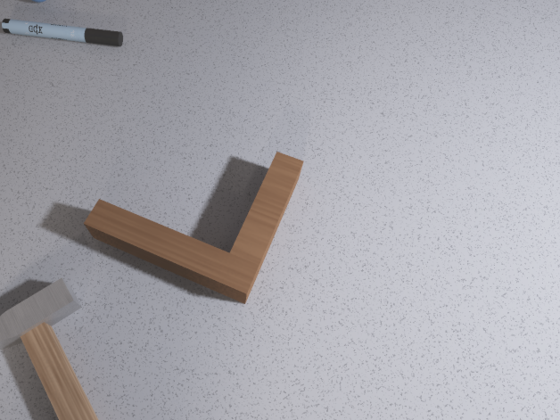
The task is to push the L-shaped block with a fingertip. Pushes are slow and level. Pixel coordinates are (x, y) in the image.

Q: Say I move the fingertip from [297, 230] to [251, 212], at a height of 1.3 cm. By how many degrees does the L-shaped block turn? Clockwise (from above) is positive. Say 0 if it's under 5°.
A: -8
